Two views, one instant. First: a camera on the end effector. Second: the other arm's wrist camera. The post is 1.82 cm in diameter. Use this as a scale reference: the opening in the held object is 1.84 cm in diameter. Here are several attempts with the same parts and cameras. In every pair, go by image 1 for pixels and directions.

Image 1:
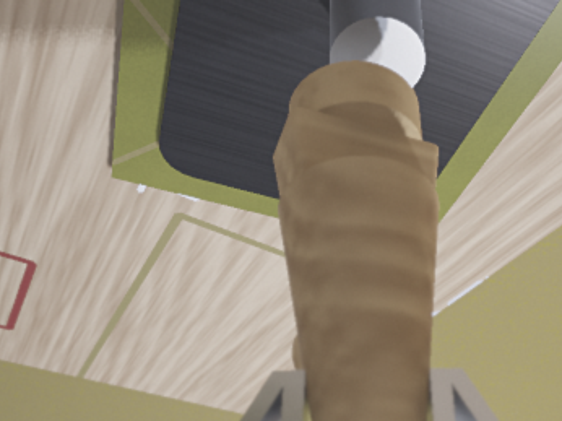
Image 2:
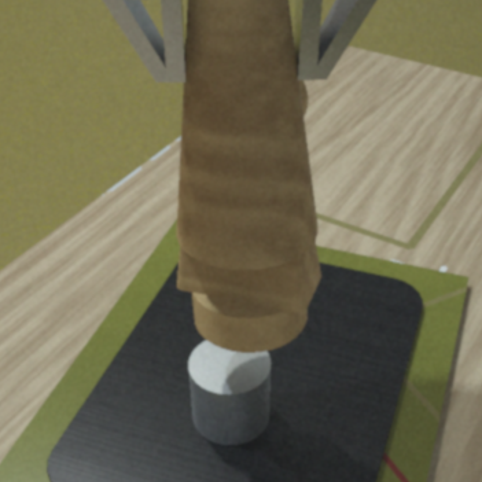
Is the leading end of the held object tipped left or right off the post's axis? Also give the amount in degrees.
left, 1.5°
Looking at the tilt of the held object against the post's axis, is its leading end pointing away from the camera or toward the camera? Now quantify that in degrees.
toward, 2.9°
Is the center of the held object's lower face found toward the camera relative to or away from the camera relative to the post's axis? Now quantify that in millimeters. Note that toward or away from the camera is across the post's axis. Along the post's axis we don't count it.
toward, 2.2 mm
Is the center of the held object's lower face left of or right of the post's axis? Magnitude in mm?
left, 4.5 mm
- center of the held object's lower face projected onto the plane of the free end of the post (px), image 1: [353, 52]

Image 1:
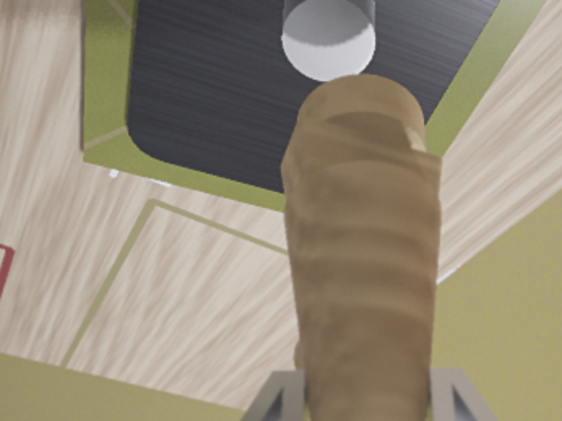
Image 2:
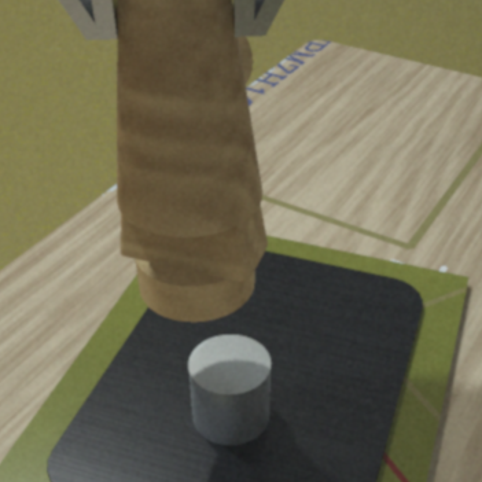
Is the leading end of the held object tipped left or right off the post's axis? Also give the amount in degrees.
left, 0.7°
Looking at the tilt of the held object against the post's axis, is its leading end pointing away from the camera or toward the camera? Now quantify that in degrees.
0.0°
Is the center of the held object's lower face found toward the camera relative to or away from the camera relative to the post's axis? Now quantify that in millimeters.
away, 0.1 mm
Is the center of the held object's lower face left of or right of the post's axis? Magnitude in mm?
right, 6.1 mm
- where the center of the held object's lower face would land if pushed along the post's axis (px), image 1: [359, 43]

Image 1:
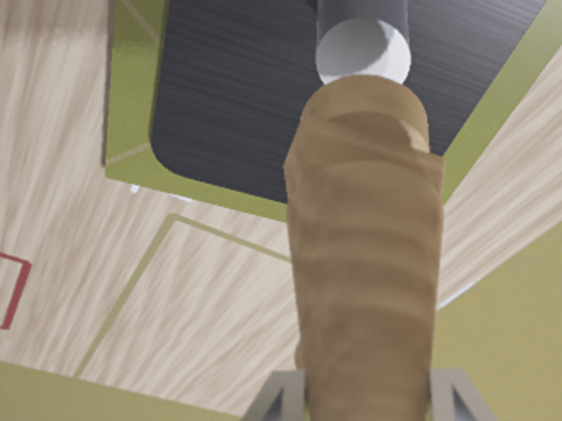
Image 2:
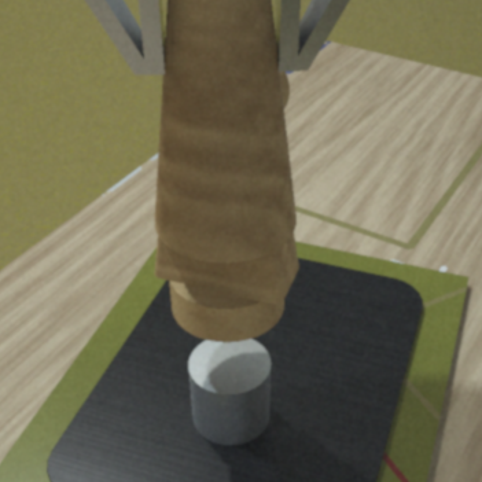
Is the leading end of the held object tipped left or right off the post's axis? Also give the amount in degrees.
0.0°
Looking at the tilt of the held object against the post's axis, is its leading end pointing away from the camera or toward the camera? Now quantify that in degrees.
0.0°
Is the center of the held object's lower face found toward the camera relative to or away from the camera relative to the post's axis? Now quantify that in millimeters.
0.0 mm
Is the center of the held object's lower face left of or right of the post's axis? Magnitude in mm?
0.0 mm
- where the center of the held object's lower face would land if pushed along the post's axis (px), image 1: [363, 62]
